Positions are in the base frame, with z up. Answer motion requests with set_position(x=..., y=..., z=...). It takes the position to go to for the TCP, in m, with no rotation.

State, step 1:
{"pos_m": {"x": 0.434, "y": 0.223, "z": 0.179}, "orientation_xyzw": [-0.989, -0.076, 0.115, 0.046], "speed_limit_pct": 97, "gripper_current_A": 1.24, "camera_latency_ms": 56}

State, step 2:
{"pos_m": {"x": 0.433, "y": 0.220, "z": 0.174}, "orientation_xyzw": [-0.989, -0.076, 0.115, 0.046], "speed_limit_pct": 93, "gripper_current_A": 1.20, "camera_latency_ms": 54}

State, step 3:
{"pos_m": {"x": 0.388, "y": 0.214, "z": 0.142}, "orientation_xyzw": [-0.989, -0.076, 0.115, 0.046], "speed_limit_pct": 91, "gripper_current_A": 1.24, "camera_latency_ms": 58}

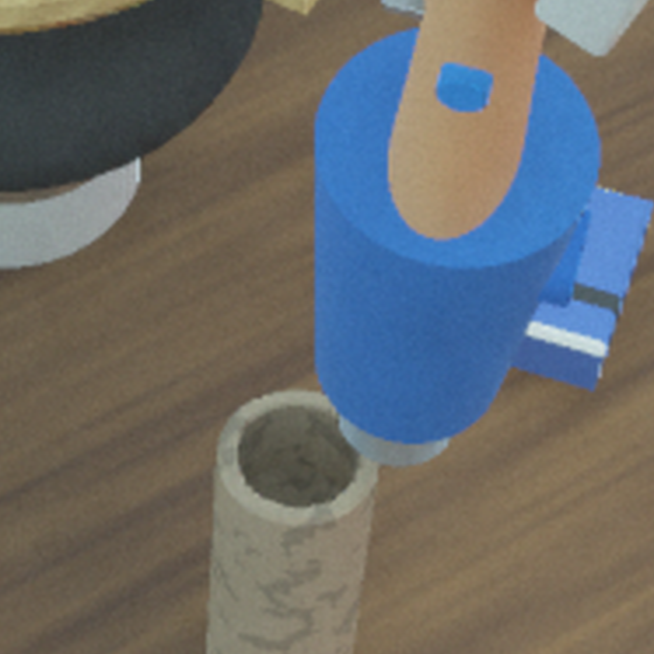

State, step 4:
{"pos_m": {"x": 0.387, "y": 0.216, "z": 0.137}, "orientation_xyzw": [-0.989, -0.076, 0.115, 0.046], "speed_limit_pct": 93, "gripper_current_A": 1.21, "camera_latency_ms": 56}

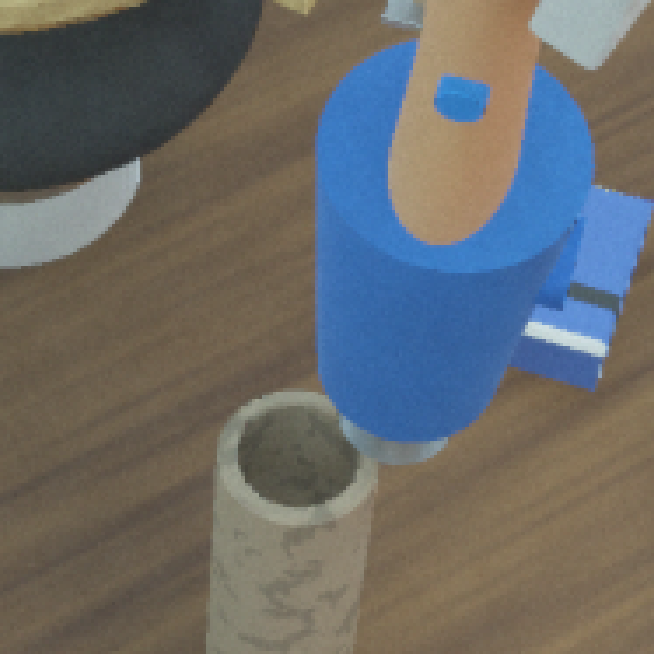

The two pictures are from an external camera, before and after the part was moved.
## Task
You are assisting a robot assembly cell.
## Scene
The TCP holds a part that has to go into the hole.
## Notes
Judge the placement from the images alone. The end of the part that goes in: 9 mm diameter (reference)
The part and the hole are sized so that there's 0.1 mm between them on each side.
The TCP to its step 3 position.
set_position(x=0.388, y=0.214, z=0.142)
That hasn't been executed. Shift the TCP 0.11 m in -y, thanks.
set_position(x=0.387, y=0.106, z=0.137)
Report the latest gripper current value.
1.21 A
